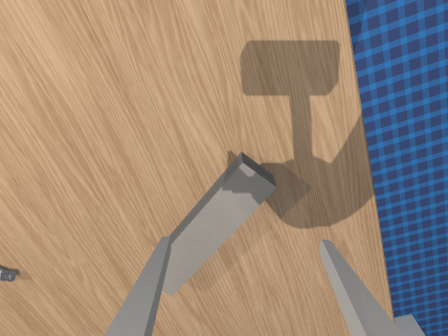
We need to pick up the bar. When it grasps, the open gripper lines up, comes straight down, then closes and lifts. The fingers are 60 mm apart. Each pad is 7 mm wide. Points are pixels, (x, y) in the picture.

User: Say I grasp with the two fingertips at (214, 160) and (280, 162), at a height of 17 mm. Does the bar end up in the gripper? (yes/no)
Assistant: no
